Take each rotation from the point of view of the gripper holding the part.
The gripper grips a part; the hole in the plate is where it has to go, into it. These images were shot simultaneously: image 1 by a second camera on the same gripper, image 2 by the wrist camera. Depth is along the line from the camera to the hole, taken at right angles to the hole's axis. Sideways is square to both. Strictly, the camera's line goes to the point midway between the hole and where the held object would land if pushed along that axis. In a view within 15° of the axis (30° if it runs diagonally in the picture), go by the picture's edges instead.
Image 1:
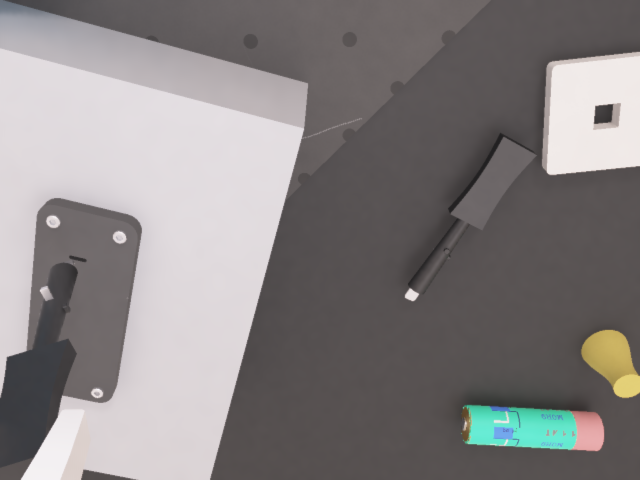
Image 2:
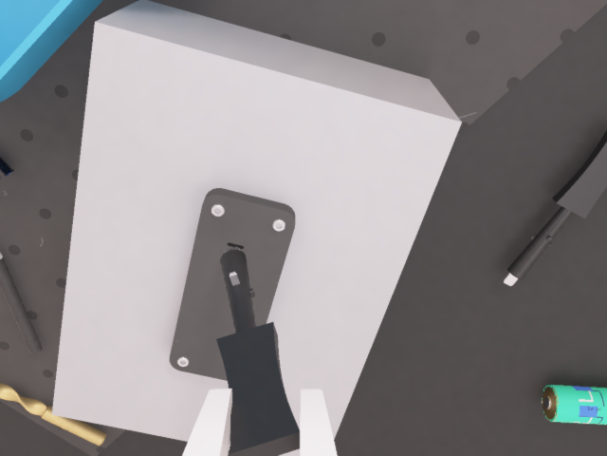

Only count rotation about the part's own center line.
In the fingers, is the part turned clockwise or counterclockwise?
counterclockwise

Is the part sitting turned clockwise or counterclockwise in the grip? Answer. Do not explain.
counterclockwise

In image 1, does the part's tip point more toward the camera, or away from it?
away
